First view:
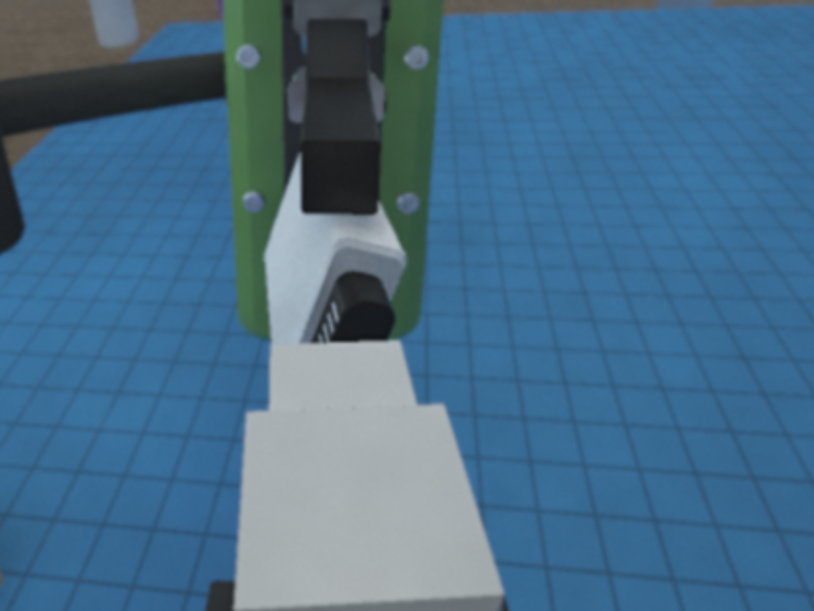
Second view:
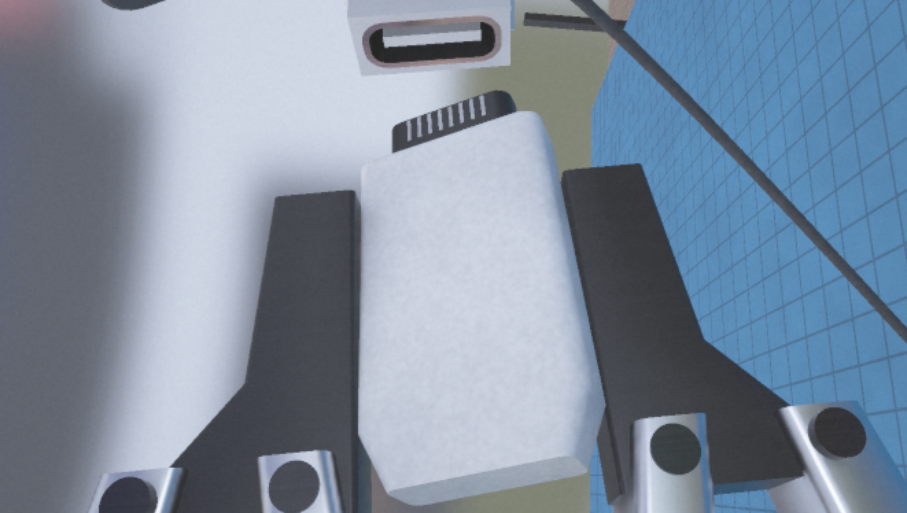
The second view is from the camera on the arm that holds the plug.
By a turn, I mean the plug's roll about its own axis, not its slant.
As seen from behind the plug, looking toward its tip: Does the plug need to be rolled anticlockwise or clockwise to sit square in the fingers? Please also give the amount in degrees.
Clockwise, 19°
